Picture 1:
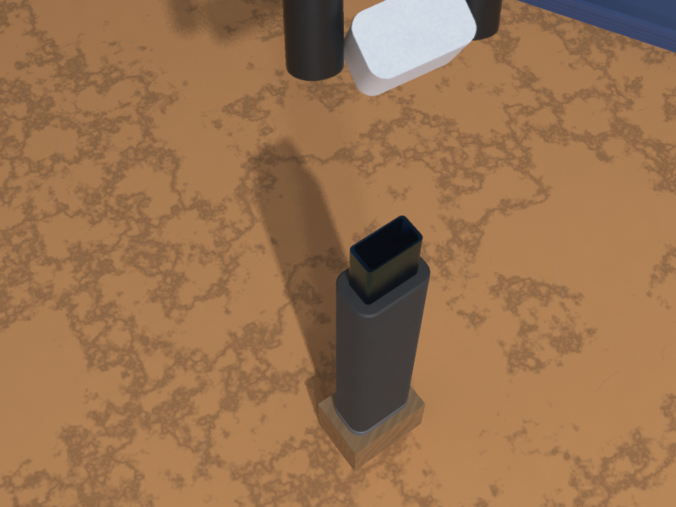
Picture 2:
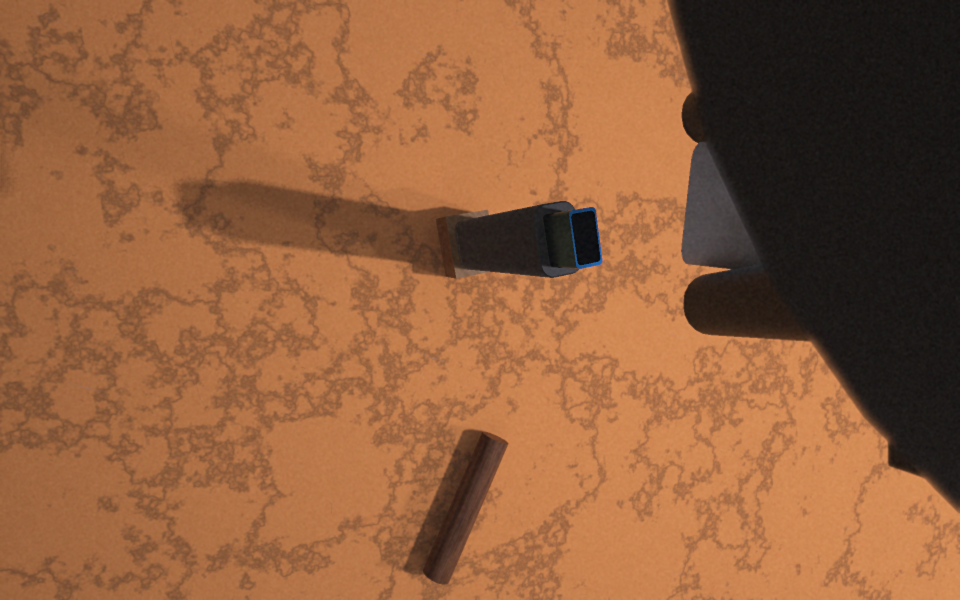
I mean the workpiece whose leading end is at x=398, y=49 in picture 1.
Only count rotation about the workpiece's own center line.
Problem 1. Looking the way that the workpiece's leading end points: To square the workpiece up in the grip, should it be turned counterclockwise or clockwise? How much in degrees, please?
Clockwise, 8°

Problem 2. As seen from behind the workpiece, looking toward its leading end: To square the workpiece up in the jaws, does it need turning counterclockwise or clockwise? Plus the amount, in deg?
Clockwise, 8°

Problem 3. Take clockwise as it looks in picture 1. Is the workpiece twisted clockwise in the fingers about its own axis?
No

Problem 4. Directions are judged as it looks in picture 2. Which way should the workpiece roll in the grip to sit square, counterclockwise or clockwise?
Clockwise
